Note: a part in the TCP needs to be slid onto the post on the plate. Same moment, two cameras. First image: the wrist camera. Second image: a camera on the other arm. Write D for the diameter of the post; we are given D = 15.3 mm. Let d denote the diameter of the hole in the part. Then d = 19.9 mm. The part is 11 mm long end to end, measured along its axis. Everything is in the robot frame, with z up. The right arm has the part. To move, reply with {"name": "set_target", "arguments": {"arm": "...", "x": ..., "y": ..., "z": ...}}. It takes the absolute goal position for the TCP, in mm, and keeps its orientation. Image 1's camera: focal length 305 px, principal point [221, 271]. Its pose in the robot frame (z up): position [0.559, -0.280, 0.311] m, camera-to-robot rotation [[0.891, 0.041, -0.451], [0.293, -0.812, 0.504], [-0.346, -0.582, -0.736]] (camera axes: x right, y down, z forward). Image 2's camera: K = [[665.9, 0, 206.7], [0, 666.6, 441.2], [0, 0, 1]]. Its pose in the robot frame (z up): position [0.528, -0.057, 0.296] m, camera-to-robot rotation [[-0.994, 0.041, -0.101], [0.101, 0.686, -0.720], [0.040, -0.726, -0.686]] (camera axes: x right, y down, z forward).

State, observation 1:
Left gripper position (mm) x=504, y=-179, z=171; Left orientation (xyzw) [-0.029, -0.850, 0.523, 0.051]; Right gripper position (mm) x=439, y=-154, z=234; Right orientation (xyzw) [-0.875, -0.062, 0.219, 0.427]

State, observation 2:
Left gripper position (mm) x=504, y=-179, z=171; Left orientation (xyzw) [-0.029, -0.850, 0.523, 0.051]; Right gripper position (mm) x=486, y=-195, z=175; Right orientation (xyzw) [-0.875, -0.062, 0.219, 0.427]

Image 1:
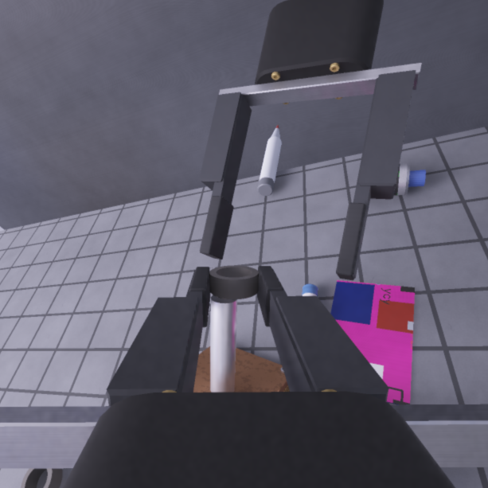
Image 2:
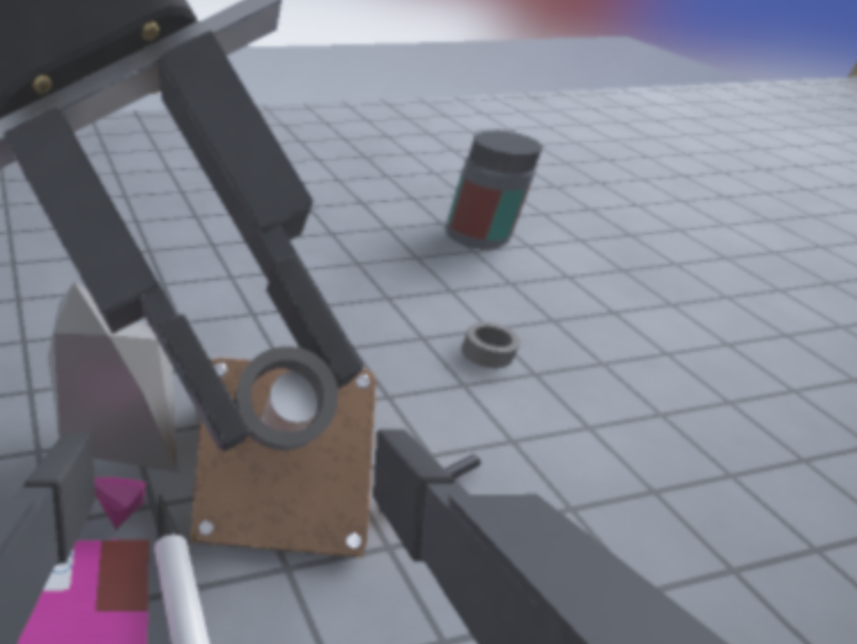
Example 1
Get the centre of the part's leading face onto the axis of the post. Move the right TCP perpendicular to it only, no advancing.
{"name": "set_target", "arguments": {"arm": "right", "x": 481, "y": -197, "z": 177}}
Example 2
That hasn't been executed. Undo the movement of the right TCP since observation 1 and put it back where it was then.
{"name": "set_target", "arguments": {"arm": "right", "x": 439, "y": -154, "z": 234}}
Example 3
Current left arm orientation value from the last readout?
[-0.029, -0.850, 0.523, 0.051]
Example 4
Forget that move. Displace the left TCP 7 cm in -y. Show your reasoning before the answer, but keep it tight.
Now at x=504, y=-179, z=171
Move by x=0, y=-70, z=0
x: 504 + 0 = 504
y: -179 - 70 = -249
z: 171 + 0 = 171
Answer: {"name": "set_target", "arguments": {"arm": "left", "x": 504, "y": -249, "z": 171}}
